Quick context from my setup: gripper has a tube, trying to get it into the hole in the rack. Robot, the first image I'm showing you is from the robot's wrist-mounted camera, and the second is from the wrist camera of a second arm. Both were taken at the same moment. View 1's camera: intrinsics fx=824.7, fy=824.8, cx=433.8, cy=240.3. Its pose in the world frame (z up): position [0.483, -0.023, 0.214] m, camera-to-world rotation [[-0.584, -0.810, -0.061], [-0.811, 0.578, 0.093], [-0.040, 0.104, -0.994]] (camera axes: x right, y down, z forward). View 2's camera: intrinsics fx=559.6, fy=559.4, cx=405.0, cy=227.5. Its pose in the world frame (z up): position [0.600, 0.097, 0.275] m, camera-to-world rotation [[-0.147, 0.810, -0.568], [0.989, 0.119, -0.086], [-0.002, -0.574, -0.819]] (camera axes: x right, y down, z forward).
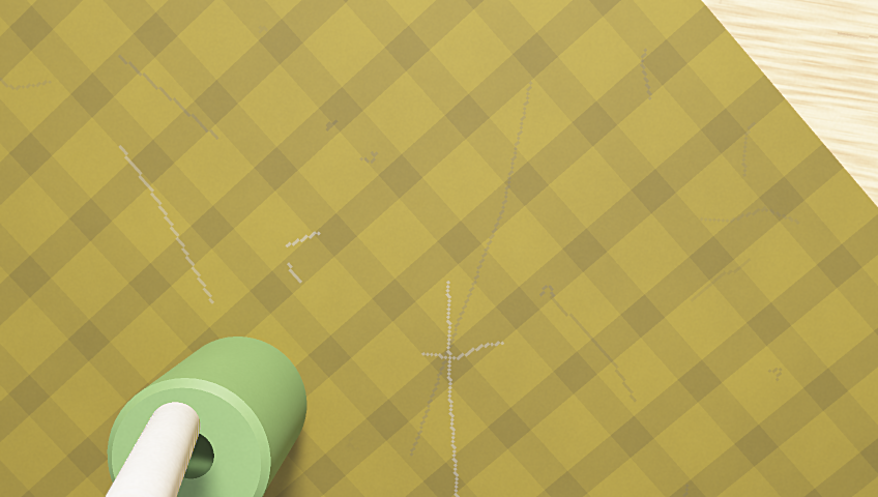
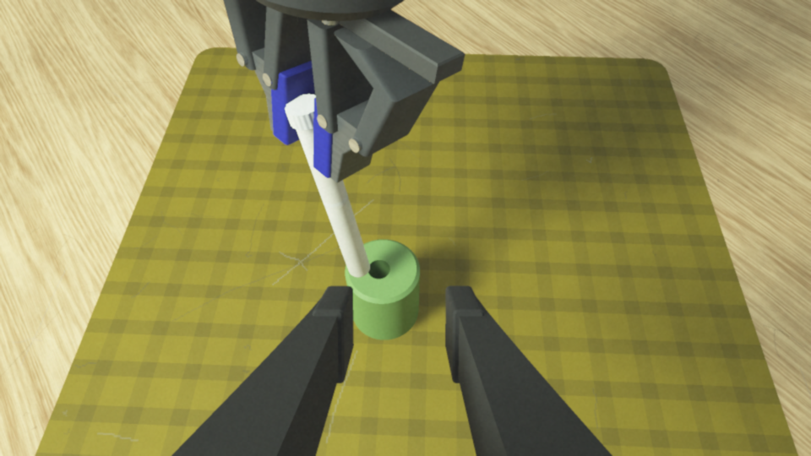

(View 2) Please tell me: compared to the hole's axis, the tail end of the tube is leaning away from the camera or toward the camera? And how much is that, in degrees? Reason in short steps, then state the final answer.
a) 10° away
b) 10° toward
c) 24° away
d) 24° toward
If it were straight, the tube would be seen about 31° from end-on
It's seen about 41° from end-on
Its tail end leans 41 - 31 = 10° away from the camera, so its leading end points toward the camera
Answer: a
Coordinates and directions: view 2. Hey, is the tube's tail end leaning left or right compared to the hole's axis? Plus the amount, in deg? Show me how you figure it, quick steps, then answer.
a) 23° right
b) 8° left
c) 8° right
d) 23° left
Leading end at [359, 269]
50 mm back along its center line: [332, 191]
If it were straight, that would be at [350, 202]
The difference has a component of 17.3 px left
At about 2.58 px/mm, that's 17.3 / 2.58 = 6.7 mm
Its tail end leans asin(6.7 / 50) = 8° that way, so its leading end points right
Answer: b
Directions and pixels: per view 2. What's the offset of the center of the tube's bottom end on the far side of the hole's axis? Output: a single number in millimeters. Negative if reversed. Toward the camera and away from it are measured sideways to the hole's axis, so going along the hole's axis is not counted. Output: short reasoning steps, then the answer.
View 2: leading end at [359, 269], hole at [378, 269]
View 1: leading end at [175, 425], hole at [189, 454]
Let g be the gap along the axis, d the offset away from view 2's camera, and s the offset to the right in view 2
s ≈ -8.9 mm
In view 2 it looks 0.7 mm out along the axis: 0.51 g + 0.86 d + 0.03 s = 0.7
In view 1 it looks -6.2 mm across the axis (right is positive): 1.0 d + 0.07 s = -6.2
Solving: g = 11.3 mm, d = -5.6 mm
Answer: -5.6
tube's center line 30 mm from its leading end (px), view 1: [149, 481]
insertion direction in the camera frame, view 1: [0.04, -0.10, 0.99]
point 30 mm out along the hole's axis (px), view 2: [376, 234]
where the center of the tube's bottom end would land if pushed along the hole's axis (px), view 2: [361, 281]
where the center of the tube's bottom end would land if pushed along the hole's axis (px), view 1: [193, 408]
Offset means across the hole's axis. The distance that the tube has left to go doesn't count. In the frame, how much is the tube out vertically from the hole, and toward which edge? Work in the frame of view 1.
10.4 mm, toward the top edge
